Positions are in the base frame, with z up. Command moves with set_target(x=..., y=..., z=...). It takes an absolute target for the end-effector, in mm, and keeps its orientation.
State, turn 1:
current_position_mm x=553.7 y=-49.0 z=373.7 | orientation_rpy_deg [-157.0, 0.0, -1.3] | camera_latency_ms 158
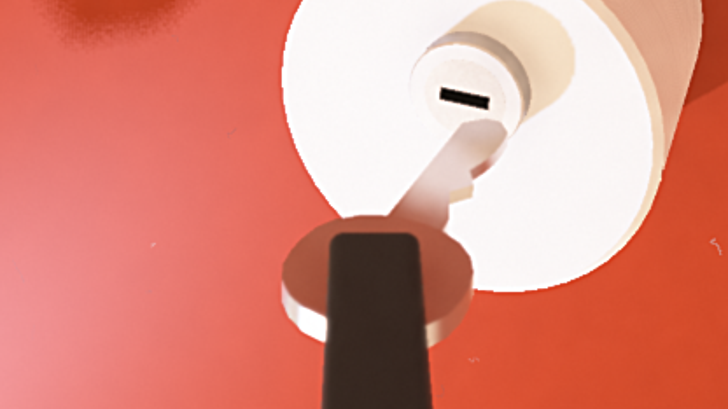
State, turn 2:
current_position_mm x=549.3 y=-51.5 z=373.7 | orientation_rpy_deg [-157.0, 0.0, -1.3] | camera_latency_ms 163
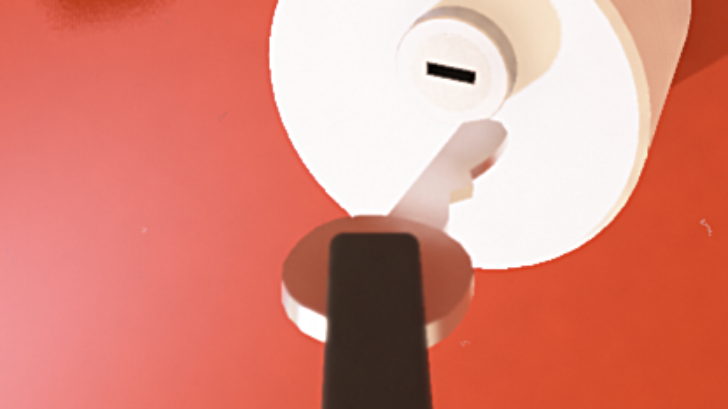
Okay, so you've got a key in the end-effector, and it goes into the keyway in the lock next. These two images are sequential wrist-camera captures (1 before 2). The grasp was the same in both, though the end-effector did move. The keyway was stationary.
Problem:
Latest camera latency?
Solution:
163 ms

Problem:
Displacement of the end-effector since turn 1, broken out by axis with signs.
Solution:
x=-4.4 y=-2.5 z=0.0

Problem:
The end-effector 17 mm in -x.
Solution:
set_target(x=532.3, y=-51.5, z=373.7)
